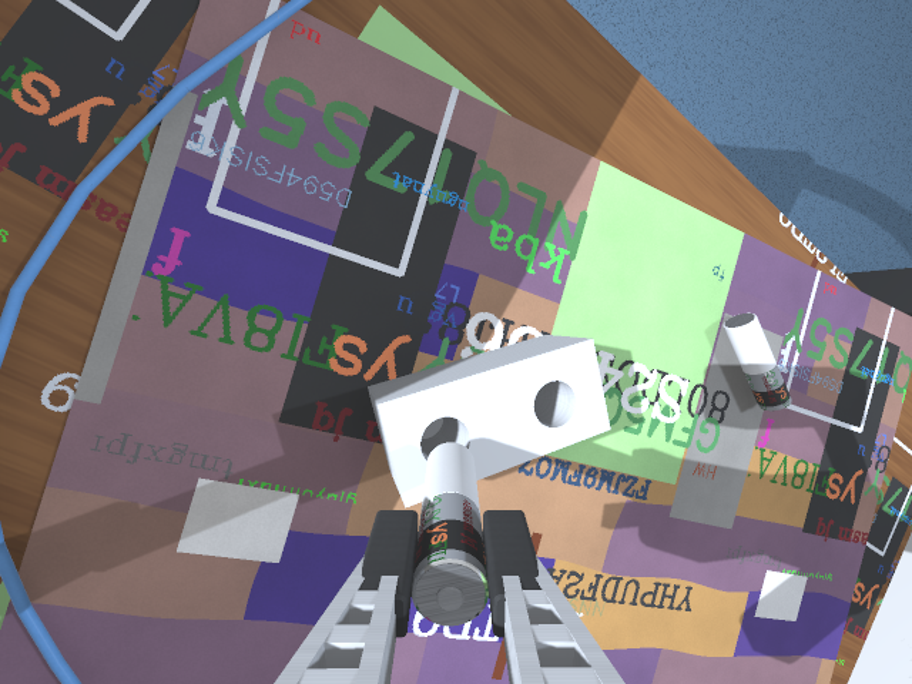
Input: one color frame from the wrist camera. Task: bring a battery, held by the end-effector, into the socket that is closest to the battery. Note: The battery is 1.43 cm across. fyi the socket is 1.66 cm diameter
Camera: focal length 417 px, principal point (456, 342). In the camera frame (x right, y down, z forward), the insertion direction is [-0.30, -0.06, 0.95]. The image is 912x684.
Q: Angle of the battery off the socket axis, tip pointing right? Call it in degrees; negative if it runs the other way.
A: +16
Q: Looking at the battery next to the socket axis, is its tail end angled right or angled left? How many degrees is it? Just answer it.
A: left, 16°
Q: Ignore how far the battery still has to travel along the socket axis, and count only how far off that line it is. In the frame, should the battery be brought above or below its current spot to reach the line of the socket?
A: Above
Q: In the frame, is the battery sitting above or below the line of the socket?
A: Below
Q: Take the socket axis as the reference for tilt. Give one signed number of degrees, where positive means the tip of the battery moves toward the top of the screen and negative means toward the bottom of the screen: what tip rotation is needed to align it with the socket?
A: -7
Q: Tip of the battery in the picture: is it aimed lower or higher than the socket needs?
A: higher
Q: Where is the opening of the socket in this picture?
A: (445, 442)
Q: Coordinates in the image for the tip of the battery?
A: (450, 464)
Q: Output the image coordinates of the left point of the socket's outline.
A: (420, 444)
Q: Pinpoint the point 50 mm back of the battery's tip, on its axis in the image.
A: (450, 594)
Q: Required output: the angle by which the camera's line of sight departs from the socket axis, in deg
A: 23°
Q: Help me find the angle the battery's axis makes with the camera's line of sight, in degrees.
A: 27°
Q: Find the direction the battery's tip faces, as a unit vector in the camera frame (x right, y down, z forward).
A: [-0.01, -0.19, 0.98]
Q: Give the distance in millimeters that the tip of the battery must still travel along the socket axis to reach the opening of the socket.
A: 9 mm
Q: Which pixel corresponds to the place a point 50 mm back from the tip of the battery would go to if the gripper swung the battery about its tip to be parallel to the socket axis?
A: (526, 554)
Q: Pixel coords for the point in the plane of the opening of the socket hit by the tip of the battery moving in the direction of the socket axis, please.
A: (442, 454)
